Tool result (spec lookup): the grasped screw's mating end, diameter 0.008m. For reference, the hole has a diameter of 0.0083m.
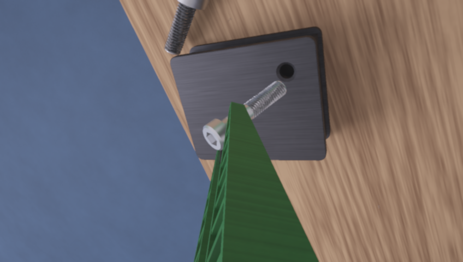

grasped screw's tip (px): (280, 87)
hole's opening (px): (286, 72)
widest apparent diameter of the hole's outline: 15 px
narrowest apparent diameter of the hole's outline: 14 px
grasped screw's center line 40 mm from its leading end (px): (220, 132)
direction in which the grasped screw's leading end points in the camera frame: [0.71, -0.54, 0.46]
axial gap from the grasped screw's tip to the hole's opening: 2.53 cm
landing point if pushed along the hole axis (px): (290, 72)

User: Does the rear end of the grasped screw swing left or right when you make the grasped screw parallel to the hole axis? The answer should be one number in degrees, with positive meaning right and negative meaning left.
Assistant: 26

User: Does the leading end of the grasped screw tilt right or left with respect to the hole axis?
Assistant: right

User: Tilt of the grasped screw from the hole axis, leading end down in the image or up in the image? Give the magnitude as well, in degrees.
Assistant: up, 15 degrees

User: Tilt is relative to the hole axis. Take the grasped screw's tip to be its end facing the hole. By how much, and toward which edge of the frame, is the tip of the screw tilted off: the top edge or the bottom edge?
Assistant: 15° toward the top edge

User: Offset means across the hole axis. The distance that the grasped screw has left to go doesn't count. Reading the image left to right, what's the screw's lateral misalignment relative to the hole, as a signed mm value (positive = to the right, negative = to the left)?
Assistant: +2.2 mm

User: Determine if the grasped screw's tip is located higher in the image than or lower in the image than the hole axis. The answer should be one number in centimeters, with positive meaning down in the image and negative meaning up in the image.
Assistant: -0.03
